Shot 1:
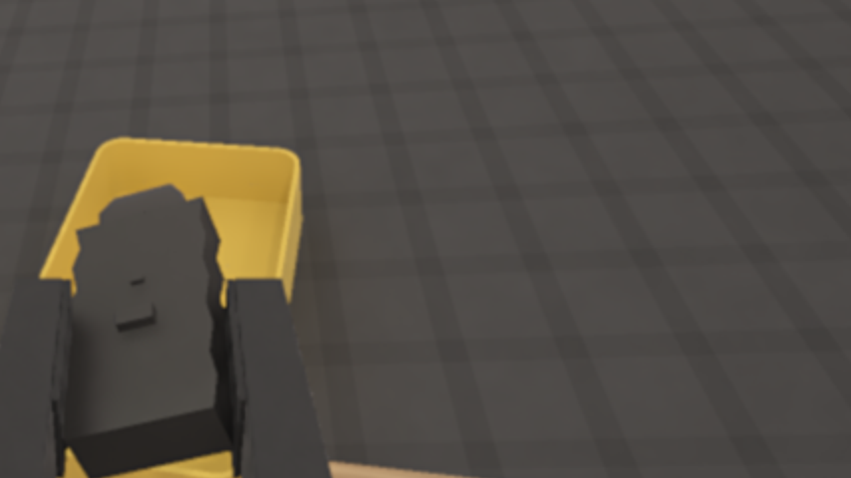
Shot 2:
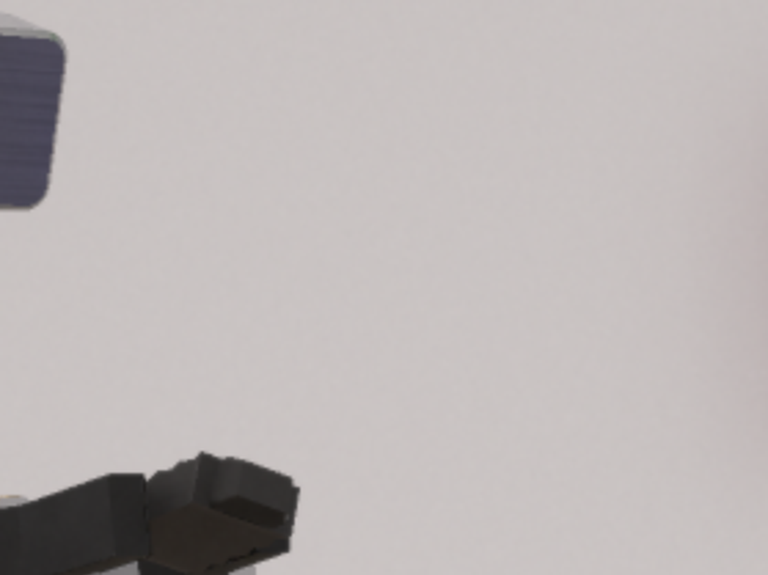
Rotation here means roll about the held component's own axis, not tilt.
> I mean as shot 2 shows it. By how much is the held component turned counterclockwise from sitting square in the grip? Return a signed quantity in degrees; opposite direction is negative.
-19
